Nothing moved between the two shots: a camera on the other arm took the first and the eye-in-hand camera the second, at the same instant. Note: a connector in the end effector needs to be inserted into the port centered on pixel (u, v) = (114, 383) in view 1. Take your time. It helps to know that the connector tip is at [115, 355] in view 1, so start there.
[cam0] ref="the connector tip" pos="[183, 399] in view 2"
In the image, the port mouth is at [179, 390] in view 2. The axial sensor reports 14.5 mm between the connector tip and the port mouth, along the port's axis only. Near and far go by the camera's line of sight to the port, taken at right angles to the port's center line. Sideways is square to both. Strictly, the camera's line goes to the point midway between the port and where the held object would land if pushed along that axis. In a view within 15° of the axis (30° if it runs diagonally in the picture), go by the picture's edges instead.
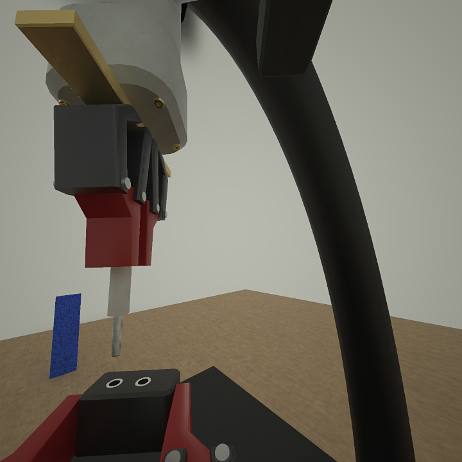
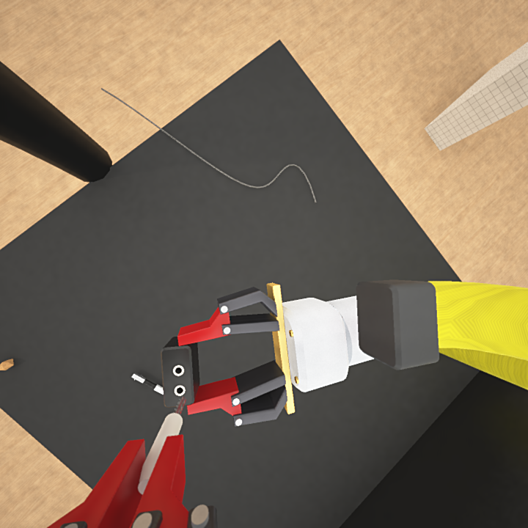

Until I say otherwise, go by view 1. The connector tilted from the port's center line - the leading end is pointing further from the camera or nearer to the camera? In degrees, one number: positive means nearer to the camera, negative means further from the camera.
0
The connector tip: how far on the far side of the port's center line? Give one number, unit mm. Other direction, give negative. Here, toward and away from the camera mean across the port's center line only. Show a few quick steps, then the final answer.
View 1: leading end at [115, 355], port at [114, 383]
View 2: leading end at [183, 399], port at [179, 390]
Let g be the gap along the axis, d the offset away from view 1's camera, and s the offset to the right in view 1
s ≈ -0.1 mm
In view 1 it looks 10.1 mm out along the axis: 0.9 g + 0.43 d = 10.1
In view 2 it looks 3.9 mm across the axis (right is positive): -0.56 d - 0.83 s = 3.9
Solving: g = 14.5 mm, d = -6.8 mm
Final answer: -6.8
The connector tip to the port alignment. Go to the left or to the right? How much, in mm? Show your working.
Leading end at [115, 355], port at [114, 383]
Gap along the axis ≈ 14.5 mm
Pushed straight in, it lands at [113, 391]
Its miss has a component of 0.4 px to the left
Scale that way ≈ 2.66 px/mm
Offset = 0.4 / 2.66 = 0.2 mm
Final answer: 0.2 mm right
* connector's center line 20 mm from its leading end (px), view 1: [118, 309]
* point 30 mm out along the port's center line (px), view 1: [118, 316]
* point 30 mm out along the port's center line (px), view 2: [163, 425]
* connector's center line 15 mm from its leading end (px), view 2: [175, 417]
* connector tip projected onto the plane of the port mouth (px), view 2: [188, 385]
